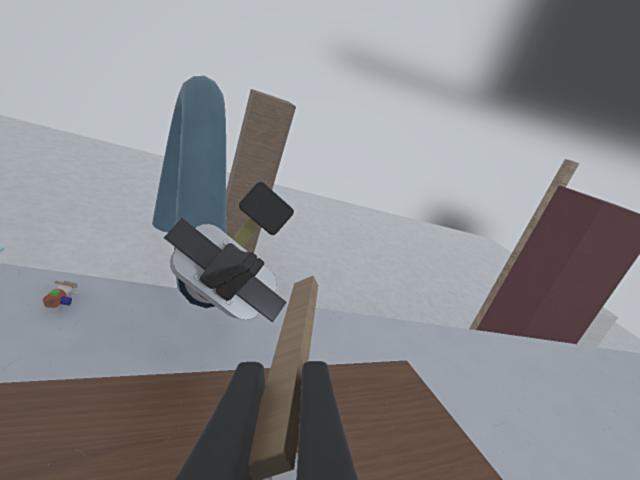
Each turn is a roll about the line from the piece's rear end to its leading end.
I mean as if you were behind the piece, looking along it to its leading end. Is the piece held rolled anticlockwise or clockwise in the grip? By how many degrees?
25° anticlockwise
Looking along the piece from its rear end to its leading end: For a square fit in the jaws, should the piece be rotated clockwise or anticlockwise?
clockwise
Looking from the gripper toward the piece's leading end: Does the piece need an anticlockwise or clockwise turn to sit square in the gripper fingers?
clockwise
